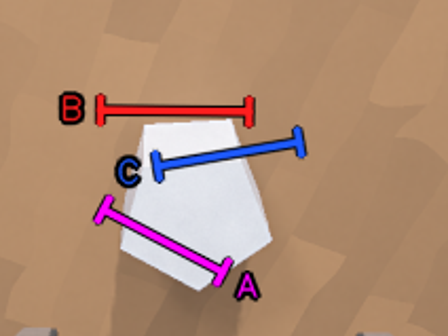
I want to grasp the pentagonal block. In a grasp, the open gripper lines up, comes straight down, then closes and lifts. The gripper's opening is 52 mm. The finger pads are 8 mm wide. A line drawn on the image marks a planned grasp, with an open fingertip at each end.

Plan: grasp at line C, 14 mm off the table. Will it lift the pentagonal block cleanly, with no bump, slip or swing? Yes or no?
No
